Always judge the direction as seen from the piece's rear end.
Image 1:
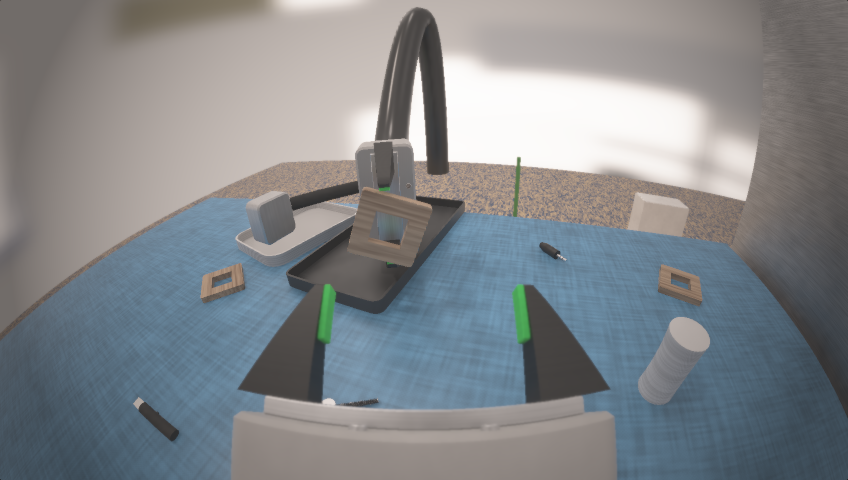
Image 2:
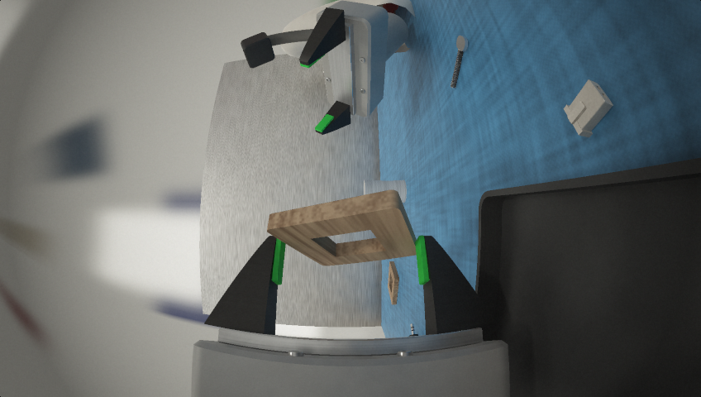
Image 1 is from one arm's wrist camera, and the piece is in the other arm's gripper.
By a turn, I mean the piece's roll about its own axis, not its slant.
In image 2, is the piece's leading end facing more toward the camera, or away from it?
Away
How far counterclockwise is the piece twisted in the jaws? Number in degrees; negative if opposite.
21
